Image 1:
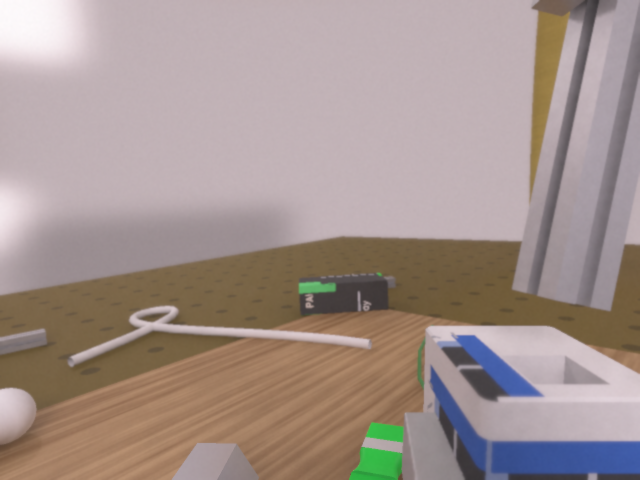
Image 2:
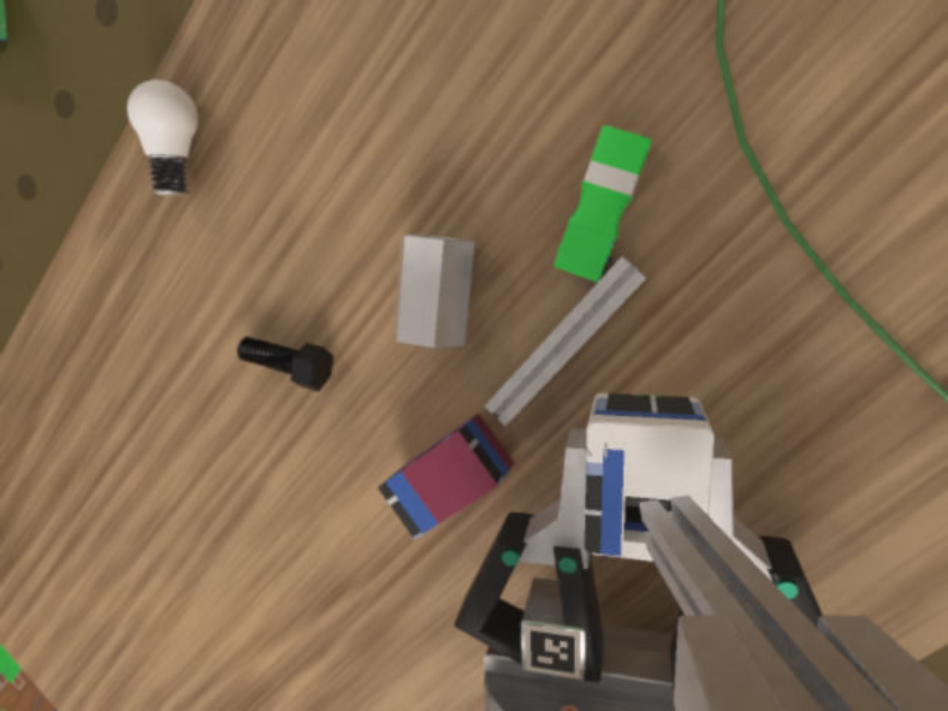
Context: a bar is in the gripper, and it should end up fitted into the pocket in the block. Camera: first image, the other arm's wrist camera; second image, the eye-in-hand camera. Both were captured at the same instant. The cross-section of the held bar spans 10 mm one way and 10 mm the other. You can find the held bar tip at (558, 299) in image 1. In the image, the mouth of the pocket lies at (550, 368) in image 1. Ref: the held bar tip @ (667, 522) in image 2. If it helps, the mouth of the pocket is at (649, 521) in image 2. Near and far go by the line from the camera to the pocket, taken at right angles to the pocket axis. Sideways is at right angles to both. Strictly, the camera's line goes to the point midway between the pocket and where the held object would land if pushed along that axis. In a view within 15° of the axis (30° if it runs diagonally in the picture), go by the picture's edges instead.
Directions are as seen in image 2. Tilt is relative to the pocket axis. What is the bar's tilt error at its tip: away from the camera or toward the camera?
The tip is off by 4° away from the camera.
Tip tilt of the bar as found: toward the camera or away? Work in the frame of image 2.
As found, the tip is tilted 4° away from the camera.
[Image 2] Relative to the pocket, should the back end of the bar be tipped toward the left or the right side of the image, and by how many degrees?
Toward the left side, 12 degrees
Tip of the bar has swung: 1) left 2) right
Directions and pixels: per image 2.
1
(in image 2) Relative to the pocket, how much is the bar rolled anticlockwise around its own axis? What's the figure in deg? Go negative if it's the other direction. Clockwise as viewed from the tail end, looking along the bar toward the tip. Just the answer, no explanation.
10
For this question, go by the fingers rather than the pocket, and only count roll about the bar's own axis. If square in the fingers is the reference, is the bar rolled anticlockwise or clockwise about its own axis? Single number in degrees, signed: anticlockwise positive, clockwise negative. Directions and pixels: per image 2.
9
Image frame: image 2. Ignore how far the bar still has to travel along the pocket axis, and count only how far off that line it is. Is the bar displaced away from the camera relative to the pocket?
No
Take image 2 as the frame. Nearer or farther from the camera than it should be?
nearer
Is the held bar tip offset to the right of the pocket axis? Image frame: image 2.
yes
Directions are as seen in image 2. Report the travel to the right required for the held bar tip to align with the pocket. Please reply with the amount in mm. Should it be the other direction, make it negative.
-3.8
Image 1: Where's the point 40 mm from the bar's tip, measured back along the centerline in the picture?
(608, 59)
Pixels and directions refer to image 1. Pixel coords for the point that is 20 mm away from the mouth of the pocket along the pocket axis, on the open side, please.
(558, 239)
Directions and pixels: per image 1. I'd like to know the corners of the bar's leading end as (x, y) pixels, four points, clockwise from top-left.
(511, 289), (561, 299), (610, 311), (554, 300)
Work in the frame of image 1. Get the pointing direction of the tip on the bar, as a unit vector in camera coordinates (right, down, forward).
[-0.20, 0.98, 0.01]
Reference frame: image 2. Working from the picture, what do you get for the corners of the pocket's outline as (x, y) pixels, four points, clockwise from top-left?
(624, 496), (675, 500), (673, 546), (623, 541)
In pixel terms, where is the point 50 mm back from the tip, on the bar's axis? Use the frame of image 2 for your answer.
(776, 668)
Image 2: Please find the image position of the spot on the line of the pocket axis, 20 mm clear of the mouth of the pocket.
(651, 565)
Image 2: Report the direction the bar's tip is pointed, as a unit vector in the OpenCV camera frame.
[0.05, -0.09, 1.00]
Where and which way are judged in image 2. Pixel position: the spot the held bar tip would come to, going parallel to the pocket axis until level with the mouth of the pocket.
(665, 503)
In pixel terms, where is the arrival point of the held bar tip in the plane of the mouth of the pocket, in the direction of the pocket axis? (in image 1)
(554, 357)
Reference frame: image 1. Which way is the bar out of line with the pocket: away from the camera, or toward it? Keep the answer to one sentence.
It is out of line away from the camera.
